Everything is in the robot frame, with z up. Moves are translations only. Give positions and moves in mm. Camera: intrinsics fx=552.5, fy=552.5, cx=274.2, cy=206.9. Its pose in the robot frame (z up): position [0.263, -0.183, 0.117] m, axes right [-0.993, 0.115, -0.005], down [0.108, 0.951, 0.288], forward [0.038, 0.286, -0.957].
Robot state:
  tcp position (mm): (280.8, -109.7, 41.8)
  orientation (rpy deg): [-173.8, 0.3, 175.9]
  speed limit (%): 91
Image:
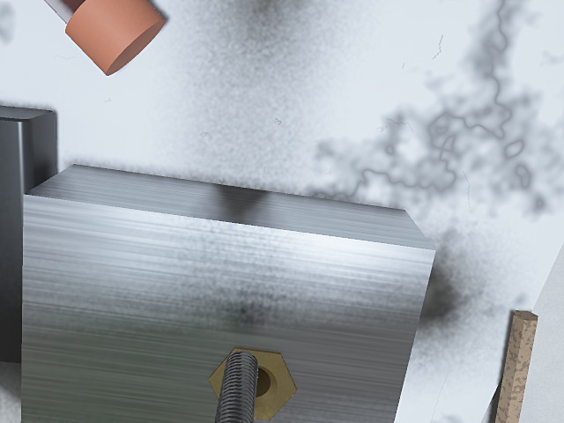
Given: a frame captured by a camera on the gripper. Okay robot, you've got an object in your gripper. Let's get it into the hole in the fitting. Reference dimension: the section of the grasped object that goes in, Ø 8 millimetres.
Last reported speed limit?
91%

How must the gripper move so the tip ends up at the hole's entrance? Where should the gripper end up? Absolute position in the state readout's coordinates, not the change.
(280.4, -96.3, 31.7)

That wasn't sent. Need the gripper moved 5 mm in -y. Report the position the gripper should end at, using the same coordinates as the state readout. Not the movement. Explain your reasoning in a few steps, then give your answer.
Now at (280.8, -109.7, 41.8)
Move by (0.0, -5.0, 0.0)
x: 280.8 + 0.0 = 280.8
y: -109.7 - 5.0 = -114.7
z: 41.8 + 0.0 = 41.8
Final answer: (280.8, -114.7, 41.8)
